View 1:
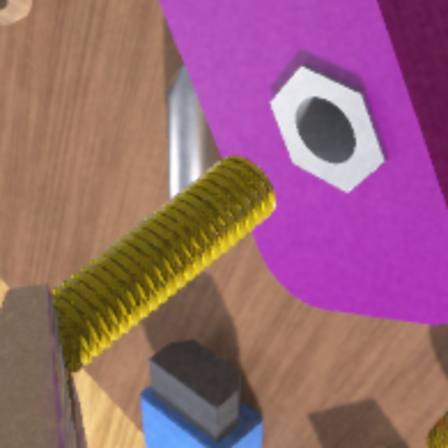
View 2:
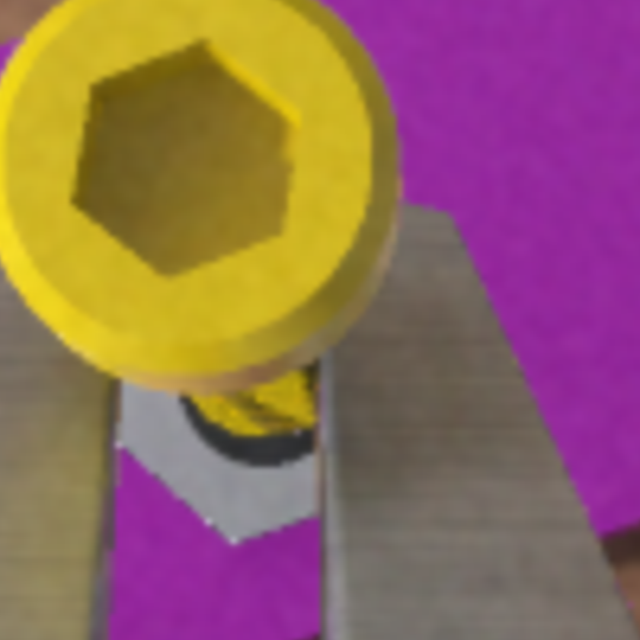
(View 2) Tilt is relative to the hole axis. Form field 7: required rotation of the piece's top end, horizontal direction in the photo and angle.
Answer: Right, 4°

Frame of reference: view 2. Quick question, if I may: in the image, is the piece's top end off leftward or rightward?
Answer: It is off 4° leftward.
